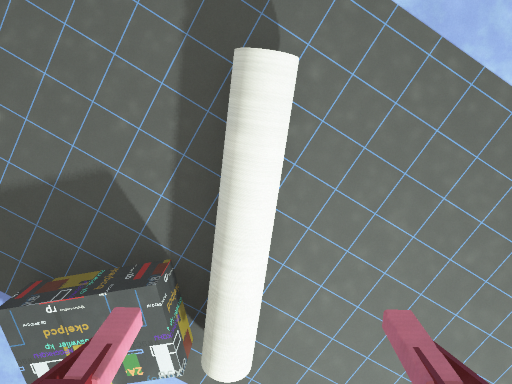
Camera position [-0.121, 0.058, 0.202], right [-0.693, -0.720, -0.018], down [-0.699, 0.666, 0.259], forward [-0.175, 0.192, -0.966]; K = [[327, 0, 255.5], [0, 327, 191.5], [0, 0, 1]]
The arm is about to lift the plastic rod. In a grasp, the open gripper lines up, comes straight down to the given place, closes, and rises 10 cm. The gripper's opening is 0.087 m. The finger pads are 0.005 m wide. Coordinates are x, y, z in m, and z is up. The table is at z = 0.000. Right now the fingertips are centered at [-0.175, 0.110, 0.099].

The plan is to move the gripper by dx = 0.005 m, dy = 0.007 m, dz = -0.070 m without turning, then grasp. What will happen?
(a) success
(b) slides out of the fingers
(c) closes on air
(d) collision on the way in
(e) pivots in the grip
b

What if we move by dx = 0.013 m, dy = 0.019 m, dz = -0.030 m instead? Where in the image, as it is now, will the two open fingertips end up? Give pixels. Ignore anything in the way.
[117, 281] and [307, 283]
